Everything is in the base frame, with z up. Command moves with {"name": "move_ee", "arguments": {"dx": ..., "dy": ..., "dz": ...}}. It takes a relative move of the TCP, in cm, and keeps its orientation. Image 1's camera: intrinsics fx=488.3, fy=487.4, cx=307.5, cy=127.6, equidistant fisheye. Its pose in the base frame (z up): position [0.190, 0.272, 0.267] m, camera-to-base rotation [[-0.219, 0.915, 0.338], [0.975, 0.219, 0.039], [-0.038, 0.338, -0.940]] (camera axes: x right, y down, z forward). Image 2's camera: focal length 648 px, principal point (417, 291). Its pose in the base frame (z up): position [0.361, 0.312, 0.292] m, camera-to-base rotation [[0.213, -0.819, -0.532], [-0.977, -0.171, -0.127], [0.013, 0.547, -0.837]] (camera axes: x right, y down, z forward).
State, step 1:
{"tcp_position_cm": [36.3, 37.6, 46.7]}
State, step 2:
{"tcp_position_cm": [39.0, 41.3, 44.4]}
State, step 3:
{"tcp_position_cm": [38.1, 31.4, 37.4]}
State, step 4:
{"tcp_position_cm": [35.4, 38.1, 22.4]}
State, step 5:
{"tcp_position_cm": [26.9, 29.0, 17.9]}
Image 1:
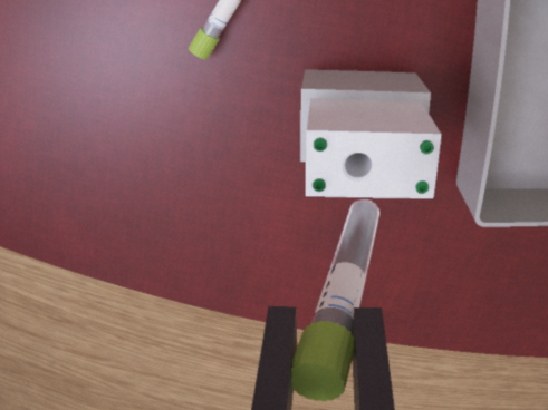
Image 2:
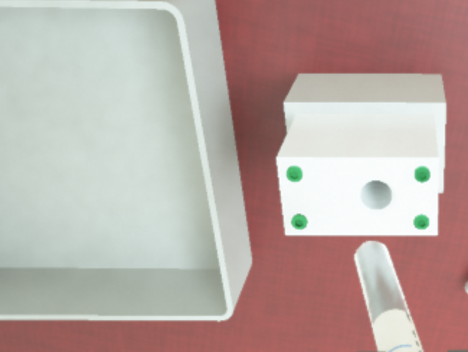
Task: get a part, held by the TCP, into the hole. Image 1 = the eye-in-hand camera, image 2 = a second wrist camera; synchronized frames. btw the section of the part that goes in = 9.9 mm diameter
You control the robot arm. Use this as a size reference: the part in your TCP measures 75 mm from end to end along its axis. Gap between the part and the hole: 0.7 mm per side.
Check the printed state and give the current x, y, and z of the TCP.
[26.9, 29.0, 17.9]

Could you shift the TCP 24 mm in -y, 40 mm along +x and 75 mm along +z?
{"name": "move_ee", "arguments": {"dx": 4.0, "dy": -2.4, "dz": 7.5}}

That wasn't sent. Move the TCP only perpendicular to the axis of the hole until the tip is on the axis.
{"name": "move_ee", "arguments": {"dx": 0.1, "dy": 0.0, "dz": 0.0}}
